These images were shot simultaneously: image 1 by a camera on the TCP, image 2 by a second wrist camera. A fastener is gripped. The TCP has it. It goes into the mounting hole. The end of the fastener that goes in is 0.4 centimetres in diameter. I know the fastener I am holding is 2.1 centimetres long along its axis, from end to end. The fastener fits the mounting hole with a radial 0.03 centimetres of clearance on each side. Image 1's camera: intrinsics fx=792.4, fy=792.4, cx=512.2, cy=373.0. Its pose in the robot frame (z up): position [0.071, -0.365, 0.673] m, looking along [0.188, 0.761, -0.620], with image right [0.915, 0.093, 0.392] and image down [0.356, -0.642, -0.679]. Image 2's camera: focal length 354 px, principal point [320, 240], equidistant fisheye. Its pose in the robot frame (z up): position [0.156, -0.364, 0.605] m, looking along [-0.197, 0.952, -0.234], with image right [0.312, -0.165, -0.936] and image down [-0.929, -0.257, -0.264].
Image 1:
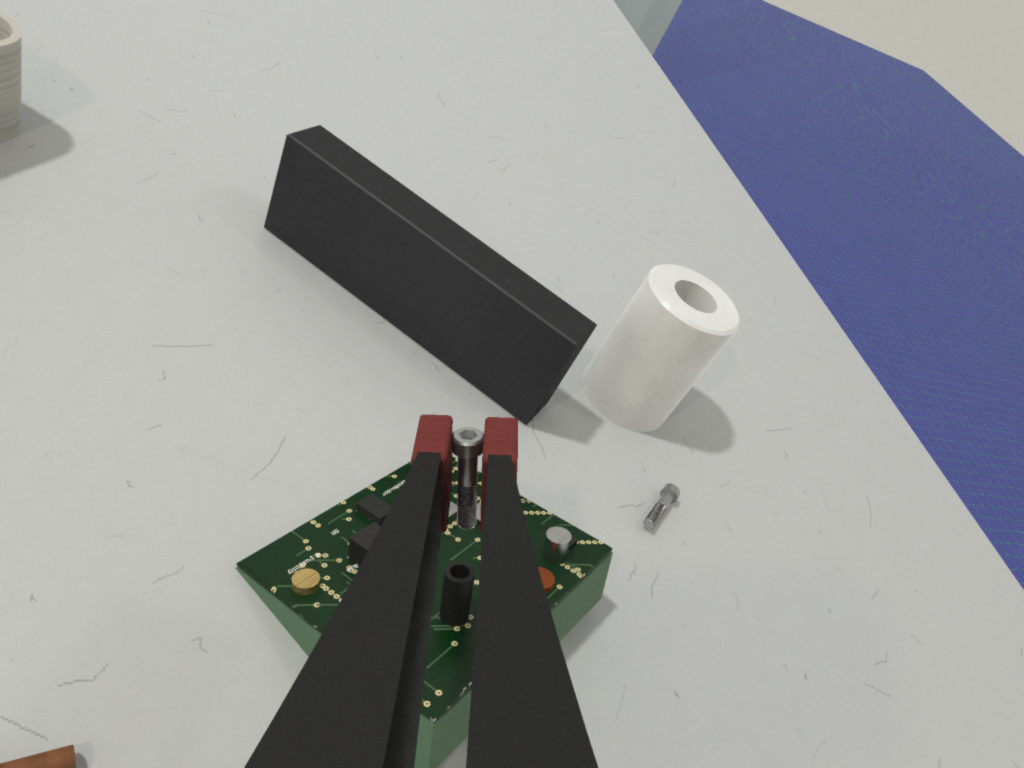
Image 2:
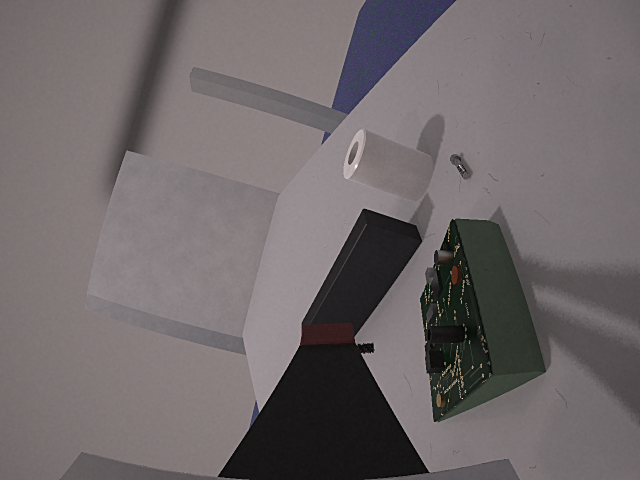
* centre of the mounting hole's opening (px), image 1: [459, 571]
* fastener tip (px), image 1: [466, 523]
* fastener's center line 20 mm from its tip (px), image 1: [467, 441]
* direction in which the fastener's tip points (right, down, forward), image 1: [-0.04, 0.87, 0.49]
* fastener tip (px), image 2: [373, 347]
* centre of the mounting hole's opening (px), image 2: [429, 334]
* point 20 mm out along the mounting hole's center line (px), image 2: [378, 334]
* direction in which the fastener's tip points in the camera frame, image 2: [1.00, -0.05, -0.04]
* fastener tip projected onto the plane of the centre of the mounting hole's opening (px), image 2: [436, 347]
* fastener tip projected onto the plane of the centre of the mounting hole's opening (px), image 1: [456, 605]
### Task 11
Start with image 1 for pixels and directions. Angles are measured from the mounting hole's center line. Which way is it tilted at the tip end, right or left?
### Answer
right
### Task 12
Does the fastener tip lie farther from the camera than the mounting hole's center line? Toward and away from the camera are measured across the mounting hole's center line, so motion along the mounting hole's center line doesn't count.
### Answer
no
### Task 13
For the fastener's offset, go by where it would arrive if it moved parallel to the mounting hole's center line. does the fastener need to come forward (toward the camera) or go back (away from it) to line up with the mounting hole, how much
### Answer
back, 10.4 mm
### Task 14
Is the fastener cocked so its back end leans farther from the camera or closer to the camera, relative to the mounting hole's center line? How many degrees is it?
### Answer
0°
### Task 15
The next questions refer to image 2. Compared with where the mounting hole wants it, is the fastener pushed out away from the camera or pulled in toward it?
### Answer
Pulled in
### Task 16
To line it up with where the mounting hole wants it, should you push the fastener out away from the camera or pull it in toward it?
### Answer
Push out
